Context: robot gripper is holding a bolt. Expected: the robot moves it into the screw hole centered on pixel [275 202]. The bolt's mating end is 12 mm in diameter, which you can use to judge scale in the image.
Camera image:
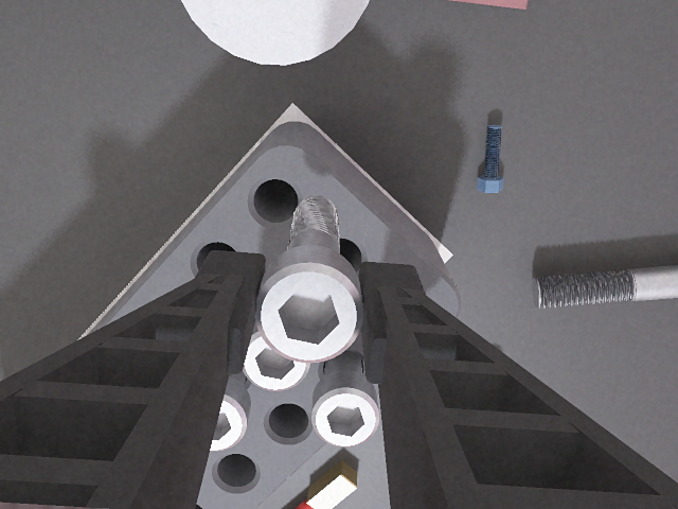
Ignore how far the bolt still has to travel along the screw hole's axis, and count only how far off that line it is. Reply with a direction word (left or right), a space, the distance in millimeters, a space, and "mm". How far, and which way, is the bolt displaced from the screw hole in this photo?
right 12.0 mm
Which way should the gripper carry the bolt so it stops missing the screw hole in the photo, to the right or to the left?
It should carry it to the left.
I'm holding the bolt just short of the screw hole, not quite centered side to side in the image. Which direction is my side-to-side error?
Rightward.
